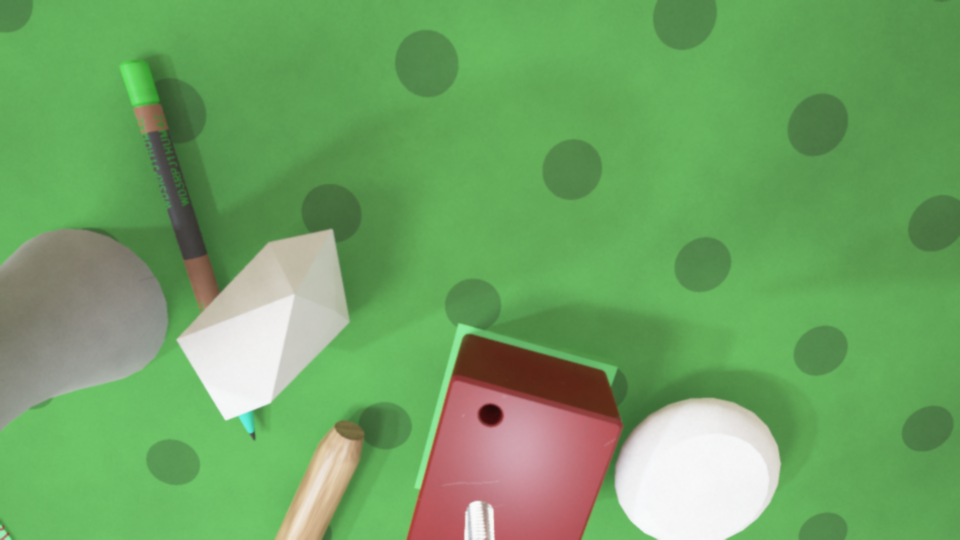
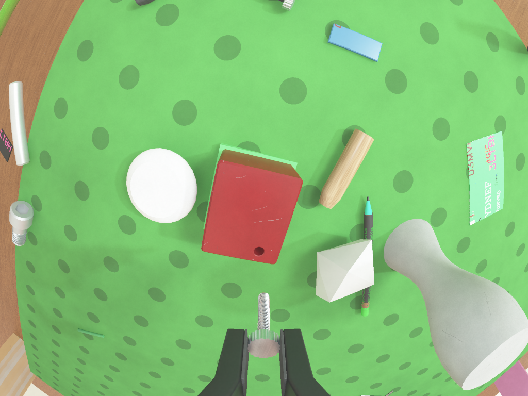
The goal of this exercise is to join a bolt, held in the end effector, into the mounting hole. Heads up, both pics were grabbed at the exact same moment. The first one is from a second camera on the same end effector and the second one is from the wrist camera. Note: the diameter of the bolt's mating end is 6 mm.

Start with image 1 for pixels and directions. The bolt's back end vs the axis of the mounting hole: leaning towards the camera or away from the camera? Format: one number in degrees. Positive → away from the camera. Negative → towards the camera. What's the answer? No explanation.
3
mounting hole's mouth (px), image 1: (490, 415)
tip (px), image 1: (479, 511)
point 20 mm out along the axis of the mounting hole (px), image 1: (486, 451)
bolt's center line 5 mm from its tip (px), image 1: (479, 526)
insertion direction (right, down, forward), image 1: [0.08, -0.25, 0.96]
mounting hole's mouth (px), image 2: (258, 251)
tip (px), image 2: (263, 296)
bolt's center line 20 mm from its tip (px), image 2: (263, 322)
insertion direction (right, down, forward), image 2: [-0.08, -0.36, 0.93]
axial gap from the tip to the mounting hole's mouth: 44.6 mm
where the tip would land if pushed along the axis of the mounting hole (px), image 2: (258, 251)
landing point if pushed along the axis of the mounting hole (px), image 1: (490, 415)

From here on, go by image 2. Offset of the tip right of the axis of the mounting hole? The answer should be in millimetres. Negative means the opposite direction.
0.0
